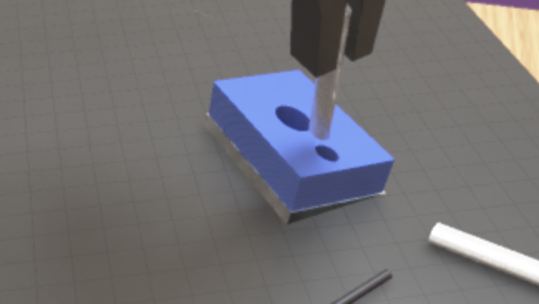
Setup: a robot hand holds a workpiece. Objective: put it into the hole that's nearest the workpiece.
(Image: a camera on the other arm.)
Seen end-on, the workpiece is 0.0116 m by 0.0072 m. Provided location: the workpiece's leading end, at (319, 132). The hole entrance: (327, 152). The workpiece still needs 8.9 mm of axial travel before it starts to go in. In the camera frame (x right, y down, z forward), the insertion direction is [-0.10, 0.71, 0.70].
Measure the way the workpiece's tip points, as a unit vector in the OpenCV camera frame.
[0.05, 0.56, 0.82]
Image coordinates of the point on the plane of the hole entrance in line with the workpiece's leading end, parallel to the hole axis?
(314, 149)
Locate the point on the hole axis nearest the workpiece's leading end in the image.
(332, 135)
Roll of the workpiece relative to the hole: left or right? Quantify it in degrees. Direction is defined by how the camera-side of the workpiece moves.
Can't tell exactly from this view: probably between 11 degrees left and 17 degrees right. I'd look again from closer, or from another side.
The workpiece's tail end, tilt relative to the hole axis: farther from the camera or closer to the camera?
closer
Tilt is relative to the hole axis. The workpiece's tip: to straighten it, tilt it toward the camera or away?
Toward, by 13°.
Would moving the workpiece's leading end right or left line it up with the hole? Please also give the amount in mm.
right, 5.6 mm
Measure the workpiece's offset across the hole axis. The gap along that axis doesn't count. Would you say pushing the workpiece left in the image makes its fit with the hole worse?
Yes
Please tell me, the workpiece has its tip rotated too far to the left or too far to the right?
Too far to the right.
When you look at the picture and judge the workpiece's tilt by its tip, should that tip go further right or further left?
The tip should go further left.
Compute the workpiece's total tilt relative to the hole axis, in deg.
14 degrees
